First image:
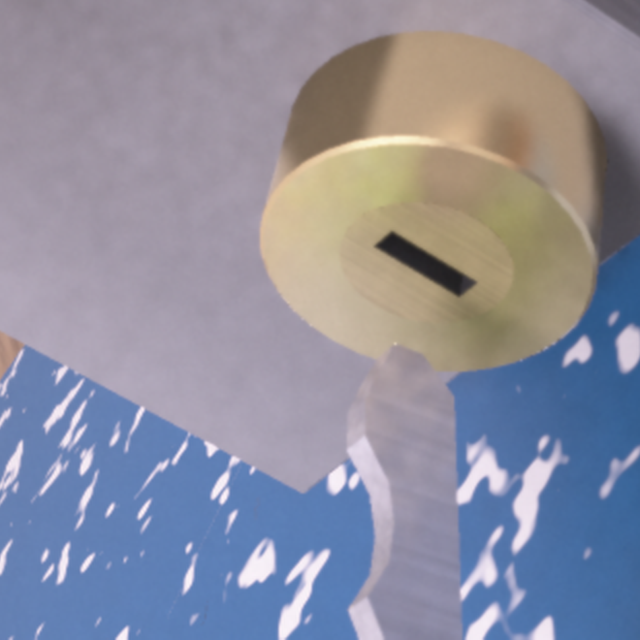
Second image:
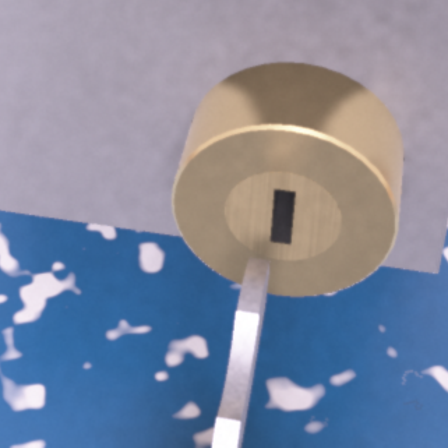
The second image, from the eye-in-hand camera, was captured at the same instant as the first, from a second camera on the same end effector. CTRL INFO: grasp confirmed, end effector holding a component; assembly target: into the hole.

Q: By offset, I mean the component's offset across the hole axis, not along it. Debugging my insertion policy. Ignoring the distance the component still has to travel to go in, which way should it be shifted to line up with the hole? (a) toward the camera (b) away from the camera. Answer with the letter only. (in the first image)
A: a
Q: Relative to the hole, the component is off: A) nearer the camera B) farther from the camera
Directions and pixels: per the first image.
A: B
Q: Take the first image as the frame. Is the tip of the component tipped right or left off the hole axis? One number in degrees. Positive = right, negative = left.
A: -9
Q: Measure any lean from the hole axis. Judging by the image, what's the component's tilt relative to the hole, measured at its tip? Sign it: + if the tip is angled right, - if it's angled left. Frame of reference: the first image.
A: -9°
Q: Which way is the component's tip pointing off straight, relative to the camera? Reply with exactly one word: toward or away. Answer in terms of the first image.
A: toward
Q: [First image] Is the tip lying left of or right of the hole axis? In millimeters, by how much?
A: left, 1 mm
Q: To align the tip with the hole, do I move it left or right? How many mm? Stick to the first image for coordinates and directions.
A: right, 1 mm
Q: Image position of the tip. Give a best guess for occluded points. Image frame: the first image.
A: (400, 355)
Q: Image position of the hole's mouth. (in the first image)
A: (426, 264)
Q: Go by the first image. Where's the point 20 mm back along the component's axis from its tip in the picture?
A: (402, 581)
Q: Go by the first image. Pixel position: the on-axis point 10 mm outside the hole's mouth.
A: (409, 354)
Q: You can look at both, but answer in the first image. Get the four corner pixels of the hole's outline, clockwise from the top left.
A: (373, 246), (391, 229), (478, 281), (459, 297)
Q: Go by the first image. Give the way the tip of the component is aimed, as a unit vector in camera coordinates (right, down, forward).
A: [-0.01, -0.74, 0.67]
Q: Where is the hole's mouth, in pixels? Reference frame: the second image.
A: (282, 217)
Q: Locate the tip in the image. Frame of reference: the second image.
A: (259, 265)
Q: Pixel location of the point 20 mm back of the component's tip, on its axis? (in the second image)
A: (232, 413)
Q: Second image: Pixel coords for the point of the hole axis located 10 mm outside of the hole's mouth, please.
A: (272, 272)
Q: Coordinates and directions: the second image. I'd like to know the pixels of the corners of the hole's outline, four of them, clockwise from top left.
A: (274, 188), (296, 191), (291, 244), (269, 241)
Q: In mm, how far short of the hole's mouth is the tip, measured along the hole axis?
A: 9 mm
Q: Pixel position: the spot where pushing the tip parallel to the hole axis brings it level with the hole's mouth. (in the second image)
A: (269, 215)
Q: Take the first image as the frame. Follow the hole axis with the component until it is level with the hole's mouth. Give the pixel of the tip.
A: (415, 274)
